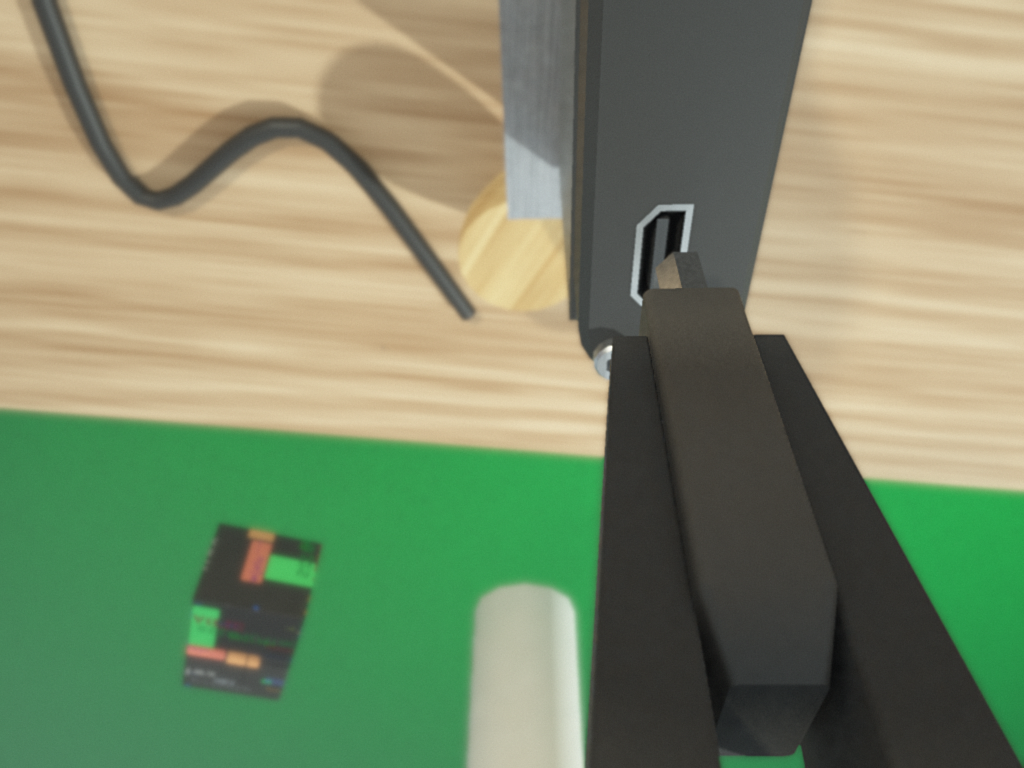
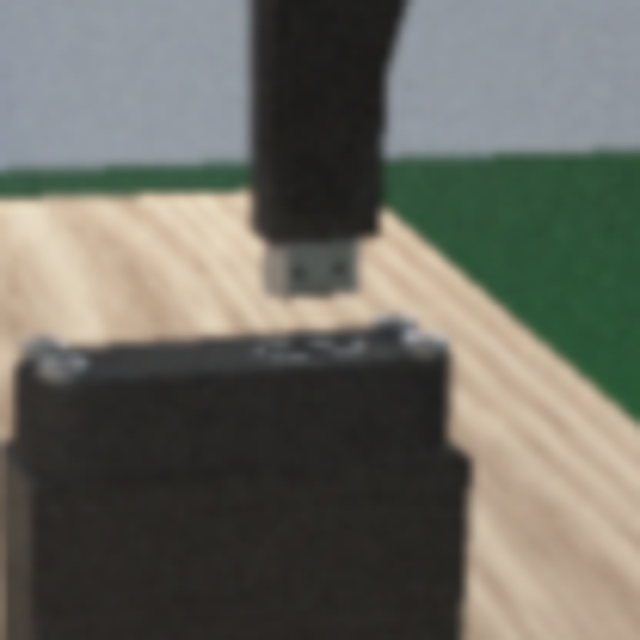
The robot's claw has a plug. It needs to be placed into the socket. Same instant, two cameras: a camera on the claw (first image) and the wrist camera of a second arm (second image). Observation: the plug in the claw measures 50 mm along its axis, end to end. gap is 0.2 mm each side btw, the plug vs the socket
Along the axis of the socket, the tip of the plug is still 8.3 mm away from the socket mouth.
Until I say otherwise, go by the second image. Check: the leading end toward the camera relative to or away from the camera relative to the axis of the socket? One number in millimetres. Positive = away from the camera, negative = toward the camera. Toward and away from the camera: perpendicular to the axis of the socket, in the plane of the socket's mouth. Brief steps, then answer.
The second image: leading end at (312, 295), socket at (311, 349)
The first image: leading end at (670, 300), socket at (659, 261)
Let g be the gap along the axis, d the offset away from the second image's camera, and s the offset to the right in the second image
s ≈ -0.1 mm
In the second image it looks 8.1 mm out along the axis: 0.97 g + 0.26 d = 8.1
In the first image it looks 0.2 mm across the axis (right is positive): 0.81 d - 0.58 s = 0.2
Solving: g = 8.3 mm, d = 0.2 mm
So: +0.2
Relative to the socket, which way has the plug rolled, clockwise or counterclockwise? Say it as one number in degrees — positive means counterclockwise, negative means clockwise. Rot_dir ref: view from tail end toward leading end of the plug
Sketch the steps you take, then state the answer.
Across its leading end, its midline runs from (266, 298) to (358, 291)
Matched to the socket, that would run from (266, 298) to (358, 291)
So it's rolled about 0°
So: 0
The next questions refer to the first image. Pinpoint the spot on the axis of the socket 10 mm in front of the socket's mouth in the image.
(670, 309)
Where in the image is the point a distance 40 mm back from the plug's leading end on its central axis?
(736, 599)
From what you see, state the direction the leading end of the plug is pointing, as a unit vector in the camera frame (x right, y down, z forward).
[0.02, -0.68, 0.73]
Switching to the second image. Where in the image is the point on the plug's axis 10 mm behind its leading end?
(314, 229)
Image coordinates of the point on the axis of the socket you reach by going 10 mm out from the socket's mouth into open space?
(313, 284)
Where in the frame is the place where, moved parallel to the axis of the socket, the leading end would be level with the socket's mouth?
(310, 348)
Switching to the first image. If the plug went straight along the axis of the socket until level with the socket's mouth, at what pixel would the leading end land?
(661, 260)
